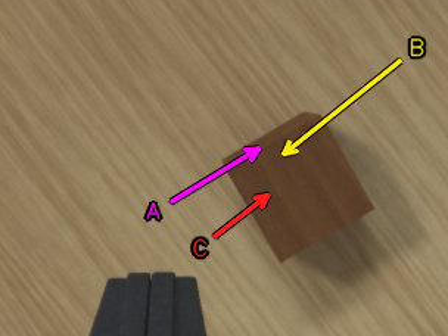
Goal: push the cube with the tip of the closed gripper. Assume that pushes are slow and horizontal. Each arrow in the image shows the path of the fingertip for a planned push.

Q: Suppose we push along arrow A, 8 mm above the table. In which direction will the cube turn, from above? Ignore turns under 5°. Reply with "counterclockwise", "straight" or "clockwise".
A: clockwise
